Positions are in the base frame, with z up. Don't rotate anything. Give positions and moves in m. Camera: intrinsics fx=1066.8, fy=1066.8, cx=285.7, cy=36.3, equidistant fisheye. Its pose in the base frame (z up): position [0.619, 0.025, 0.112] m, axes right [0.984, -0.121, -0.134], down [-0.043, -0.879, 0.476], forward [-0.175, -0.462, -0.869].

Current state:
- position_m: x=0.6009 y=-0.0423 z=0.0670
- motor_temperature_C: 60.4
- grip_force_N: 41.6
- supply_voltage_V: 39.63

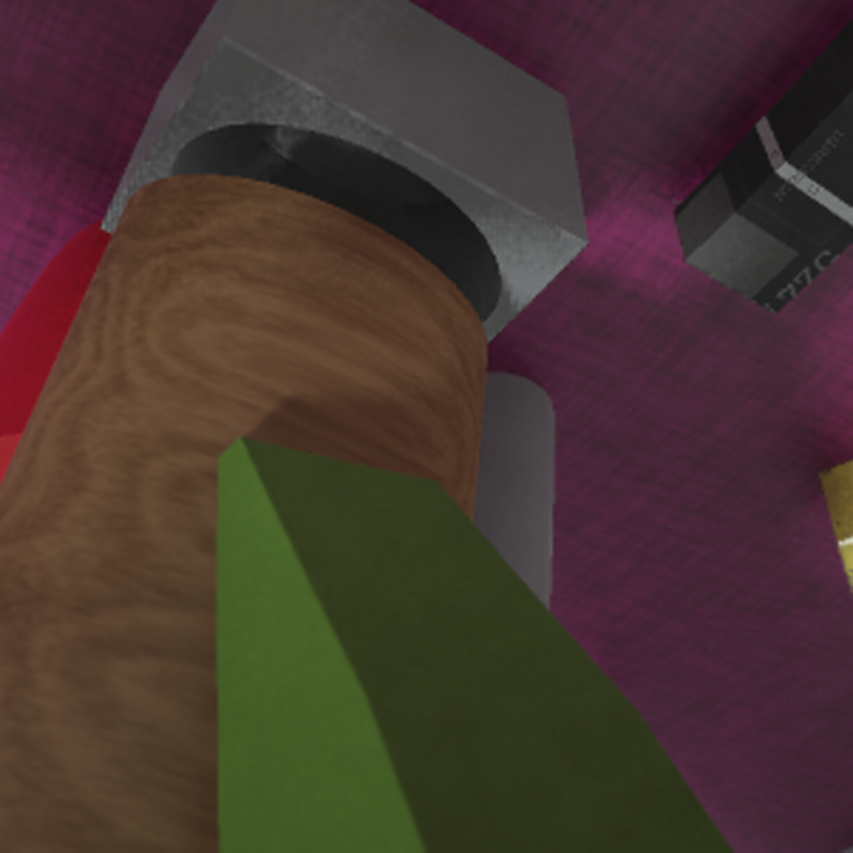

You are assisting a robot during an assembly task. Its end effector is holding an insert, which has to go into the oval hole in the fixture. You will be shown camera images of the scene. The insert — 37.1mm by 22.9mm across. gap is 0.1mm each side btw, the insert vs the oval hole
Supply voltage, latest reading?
39.63 V
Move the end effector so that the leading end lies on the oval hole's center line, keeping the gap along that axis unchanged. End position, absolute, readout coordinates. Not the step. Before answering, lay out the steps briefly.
Now at x=0.6009 y=-0.0423 z=0.0670
Move by x=0.0013 y=-0.0034 z=0.0000
x: 0.6009 + 0.0013 = 0.6022
y: -0.0423 - 0.0034 = -0.0457
z: 0.0670 + 0.0000 = 0.0670
=> x=0.6022 y=-0.0457 z=0.0670
